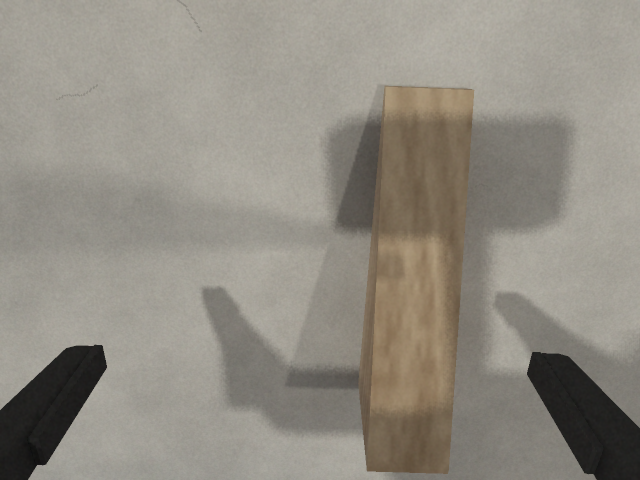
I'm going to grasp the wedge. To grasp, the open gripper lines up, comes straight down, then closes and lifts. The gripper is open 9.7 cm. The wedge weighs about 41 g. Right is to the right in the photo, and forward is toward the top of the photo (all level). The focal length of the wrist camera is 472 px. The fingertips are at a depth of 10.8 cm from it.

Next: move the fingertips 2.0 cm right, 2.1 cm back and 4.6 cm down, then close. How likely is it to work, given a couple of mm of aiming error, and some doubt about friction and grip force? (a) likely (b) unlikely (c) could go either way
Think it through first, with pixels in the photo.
Open fingertips: [233, 319] and [520, 323]
Their height above the table: 1.6 cm
Way in: clear.
The fingers overlap it by 1.3 cm from their tips.
Width at the pads: 2.6 cm
Once gripped, the pads press on it head-on.
Weight: about 41 g
Center of mass: [407, 319], 0.1 cm horizontally from the middle of where it's gripped
The pads can hold that.
Answer: a
